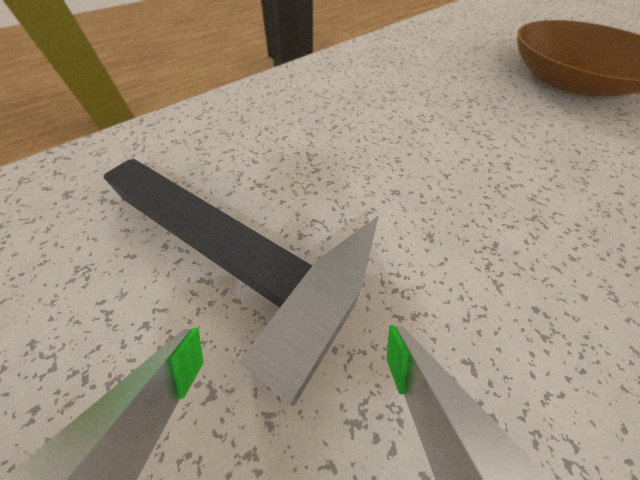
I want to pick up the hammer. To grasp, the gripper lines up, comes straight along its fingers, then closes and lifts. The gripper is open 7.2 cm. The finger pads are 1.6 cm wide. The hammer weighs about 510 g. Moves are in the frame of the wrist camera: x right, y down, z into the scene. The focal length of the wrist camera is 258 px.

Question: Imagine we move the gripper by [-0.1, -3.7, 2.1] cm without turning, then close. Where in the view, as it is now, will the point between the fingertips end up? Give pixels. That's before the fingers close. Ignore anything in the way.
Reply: [297, 247]

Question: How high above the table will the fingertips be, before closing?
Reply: 4.2 cm

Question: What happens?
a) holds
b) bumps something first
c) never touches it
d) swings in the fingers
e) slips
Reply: c

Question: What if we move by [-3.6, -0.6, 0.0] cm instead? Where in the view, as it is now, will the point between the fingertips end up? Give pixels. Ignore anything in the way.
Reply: [203, 327]

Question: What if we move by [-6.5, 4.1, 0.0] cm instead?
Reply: [127, 449]
